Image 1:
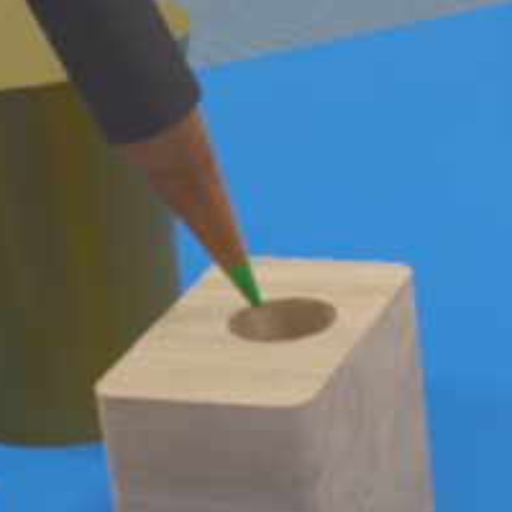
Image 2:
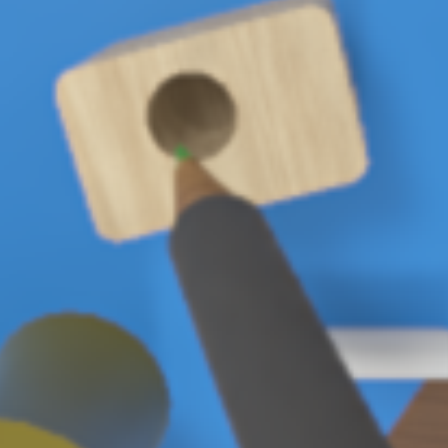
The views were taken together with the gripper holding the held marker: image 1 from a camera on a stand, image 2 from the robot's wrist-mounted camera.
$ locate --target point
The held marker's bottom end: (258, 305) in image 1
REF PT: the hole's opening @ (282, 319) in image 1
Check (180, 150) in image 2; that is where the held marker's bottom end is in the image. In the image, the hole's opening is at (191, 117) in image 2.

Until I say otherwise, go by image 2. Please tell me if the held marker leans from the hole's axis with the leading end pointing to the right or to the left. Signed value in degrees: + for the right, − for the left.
-16

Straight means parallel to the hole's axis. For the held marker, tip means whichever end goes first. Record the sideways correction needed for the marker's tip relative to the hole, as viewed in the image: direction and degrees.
Right, 16°
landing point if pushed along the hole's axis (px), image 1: (258, 308)
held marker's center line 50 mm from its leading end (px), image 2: (231, 269)
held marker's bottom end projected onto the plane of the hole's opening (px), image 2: (180, 149)

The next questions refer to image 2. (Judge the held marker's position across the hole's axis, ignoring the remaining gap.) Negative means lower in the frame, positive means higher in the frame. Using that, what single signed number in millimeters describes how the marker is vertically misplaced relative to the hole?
-6.6 mm

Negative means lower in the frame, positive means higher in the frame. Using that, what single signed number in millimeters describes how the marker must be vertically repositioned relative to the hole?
+6.6 mm
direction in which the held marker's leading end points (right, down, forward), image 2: [-0.37, -0.48, 0.79]

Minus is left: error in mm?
-2.6 mm

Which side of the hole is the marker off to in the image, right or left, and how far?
Left, 2.6 mm

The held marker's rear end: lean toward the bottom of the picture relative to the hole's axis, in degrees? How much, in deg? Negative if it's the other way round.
11
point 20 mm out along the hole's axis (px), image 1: (269, 207)
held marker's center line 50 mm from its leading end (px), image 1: (122, 58)
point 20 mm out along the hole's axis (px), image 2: (177, 137)

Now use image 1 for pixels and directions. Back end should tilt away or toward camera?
away

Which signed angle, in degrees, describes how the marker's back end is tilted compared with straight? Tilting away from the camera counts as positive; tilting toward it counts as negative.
-7°
